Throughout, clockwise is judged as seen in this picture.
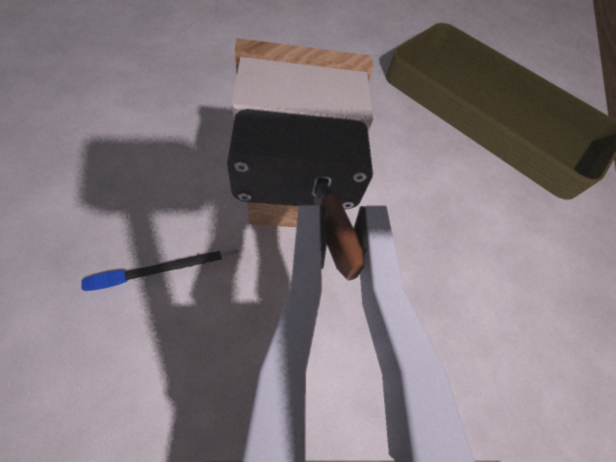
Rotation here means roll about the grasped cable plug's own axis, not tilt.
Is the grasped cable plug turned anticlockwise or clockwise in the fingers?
clockwise
